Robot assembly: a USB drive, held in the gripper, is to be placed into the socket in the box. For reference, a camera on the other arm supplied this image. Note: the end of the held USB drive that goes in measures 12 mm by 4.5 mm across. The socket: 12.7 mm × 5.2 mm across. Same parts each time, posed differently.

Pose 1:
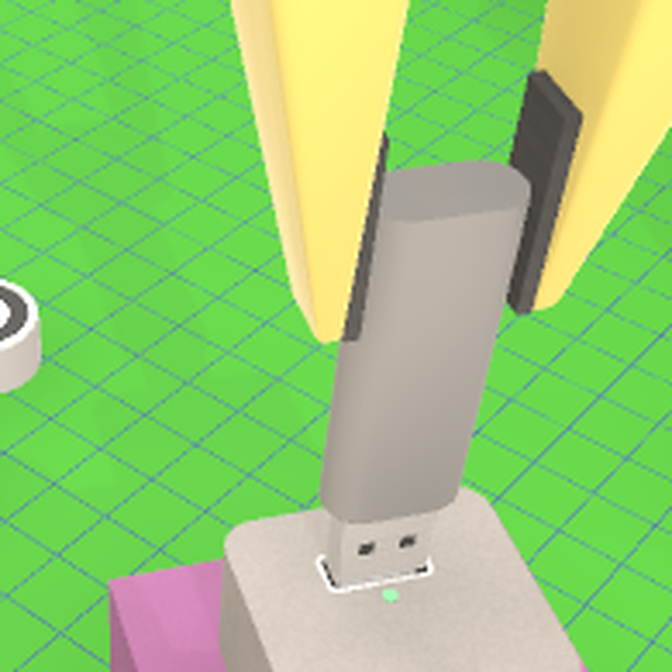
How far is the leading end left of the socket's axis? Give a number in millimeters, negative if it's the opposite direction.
0.0

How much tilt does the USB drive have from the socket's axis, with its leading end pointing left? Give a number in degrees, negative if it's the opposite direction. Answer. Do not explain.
0

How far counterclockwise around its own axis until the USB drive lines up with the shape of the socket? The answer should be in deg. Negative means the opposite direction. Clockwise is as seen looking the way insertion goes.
0

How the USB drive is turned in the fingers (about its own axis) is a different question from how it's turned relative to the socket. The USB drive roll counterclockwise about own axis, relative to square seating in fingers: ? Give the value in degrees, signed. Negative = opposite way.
0

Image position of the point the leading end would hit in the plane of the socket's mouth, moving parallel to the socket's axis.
(374, 565)

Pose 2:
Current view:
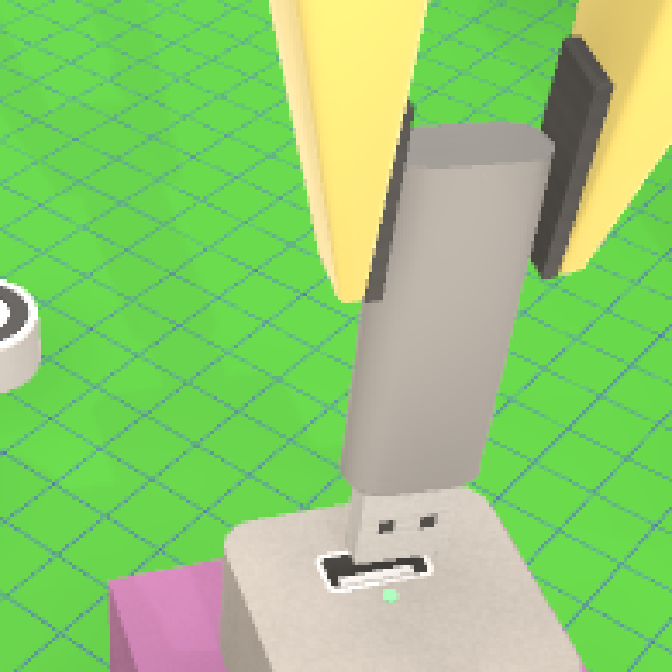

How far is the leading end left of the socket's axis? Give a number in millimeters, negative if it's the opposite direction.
-2.0

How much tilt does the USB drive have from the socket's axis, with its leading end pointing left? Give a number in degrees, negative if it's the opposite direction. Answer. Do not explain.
-1

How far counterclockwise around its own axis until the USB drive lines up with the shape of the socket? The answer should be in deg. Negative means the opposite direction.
3

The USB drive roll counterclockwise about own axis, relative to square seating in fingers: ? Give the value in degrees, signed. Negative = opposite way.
0

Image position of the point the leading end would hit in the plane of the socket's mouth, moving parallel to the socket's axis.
(392, 559)

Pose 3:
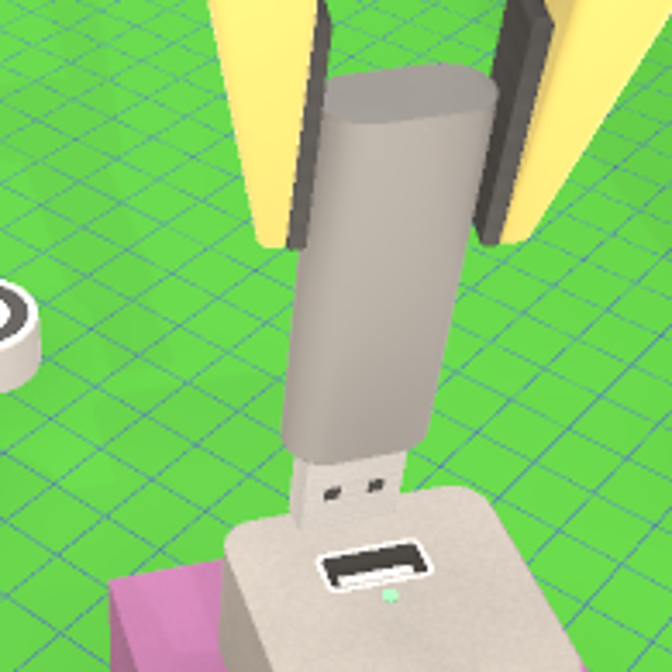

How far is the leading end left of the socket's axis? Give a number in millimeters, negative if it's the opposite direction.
5.0

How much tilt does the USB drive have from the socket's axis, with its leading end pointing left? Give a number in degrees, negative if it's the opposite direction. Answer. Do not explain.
0

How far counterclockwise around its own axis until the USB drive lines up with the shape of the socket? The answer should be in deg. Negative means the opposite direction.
-1

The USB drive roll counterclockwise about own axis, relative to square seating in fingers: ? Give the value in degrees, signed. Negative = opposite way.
12

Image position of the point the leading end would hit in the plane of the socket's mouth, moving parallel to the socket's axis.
(332, 571)

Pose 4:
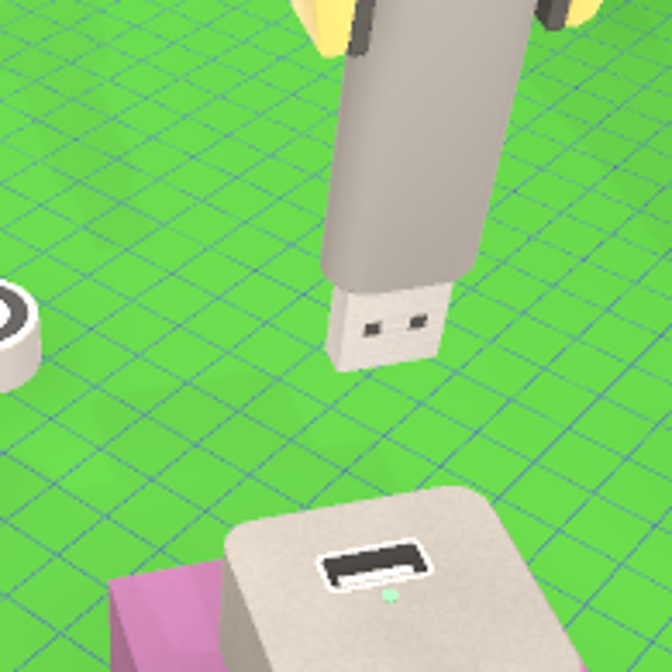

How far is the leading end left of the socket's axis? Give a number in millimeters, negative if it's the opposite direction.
3.7

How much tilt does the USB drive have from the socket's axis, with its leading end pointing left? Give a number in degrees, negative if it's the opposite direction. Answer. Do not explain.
1

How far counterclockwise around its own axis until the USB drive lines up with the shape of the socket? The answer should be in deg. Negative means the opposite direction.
0

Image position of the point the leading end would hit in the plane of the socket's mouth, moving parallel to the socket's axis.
(352, 521)

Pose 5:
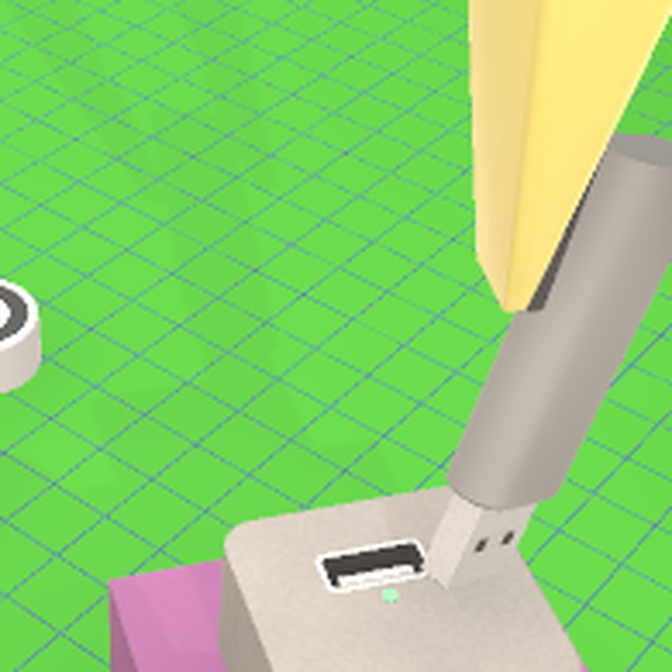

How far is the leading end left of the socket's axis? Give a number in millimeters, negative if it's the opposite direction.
-10.7

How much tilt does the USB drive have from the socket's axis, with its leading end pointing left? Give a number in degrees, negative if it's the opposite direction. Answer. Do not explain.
9

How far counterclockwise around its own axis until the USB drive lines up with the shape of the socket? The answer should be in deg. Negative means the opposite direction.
-23

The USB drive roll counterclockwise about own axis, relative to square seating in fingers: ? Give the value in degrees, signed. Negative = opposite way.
24

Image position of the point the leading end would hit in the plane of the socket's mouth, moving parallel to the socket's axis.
(459, 582)

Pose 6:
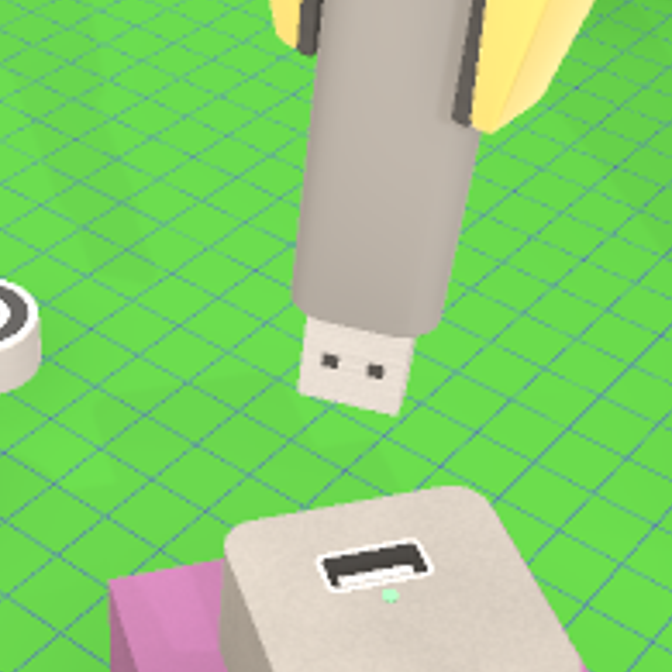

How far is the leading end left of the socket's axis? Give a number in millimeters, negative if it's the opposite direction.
6.2

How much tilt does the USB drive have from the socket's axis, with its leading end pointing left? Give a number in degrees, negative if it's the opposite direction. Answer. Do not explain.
1

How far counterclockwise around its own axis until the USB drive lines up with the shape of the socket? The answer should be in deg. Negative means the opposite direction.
33

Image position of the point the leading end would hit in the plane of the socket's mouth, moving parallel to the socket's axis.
(332, 515)

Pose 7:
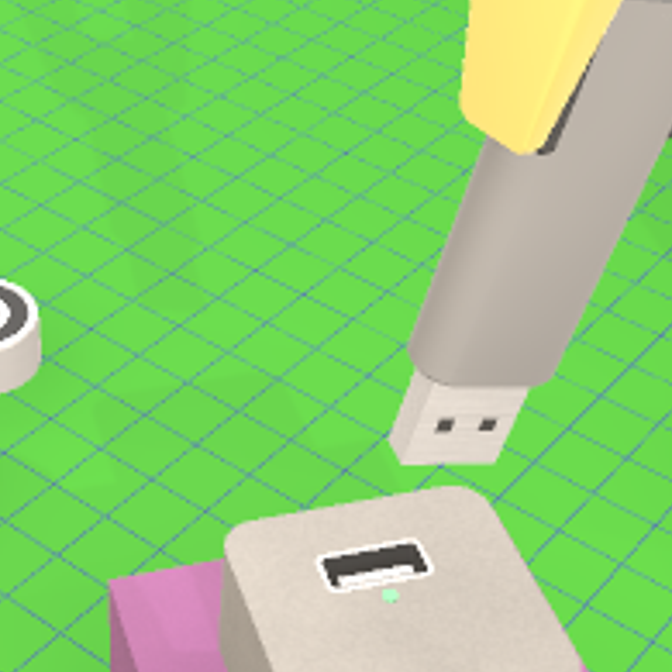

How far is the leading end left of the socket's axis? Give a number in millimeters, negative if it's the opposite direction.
-5.0

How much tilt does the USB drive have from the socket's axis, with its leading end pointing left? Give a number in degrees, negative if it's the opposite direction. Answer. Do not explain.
9

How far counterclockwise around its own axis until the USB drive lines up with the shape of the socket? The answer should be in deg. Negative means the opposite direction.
0

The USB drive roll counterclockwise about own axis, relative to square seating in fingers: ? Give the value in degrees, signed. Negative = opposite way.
-21

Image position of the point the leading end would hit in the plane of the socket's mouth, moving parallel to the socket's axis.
(413, 574)

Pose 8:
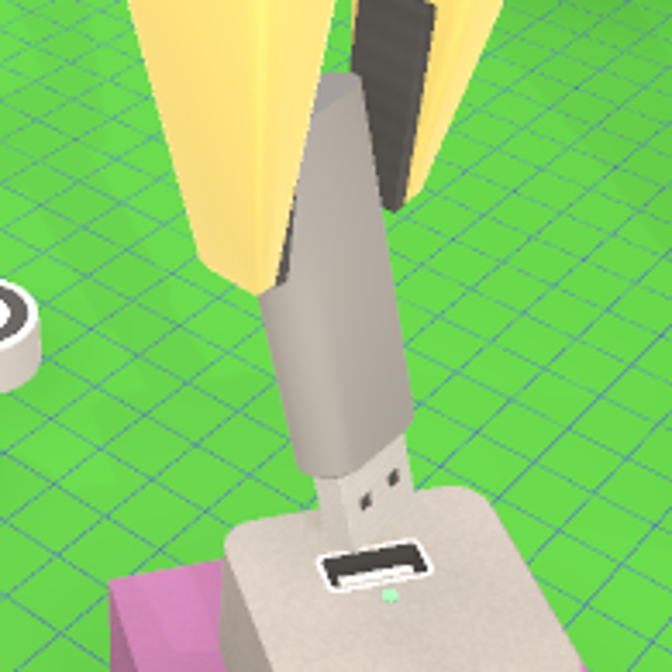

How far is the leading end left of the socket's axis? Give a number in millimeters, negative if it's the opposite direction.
1.2

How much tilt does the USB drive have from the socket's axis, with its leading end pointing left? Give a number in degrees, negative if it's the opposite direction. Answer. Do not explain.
-17

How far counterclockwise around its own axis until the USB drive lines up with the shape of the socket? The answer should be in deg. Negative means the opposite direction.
-31

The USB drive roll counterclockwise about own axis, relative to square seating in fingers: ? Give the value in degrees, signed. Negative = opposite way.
-1

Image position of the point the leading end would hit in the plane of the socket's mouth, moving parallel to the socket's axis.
(368, 547)
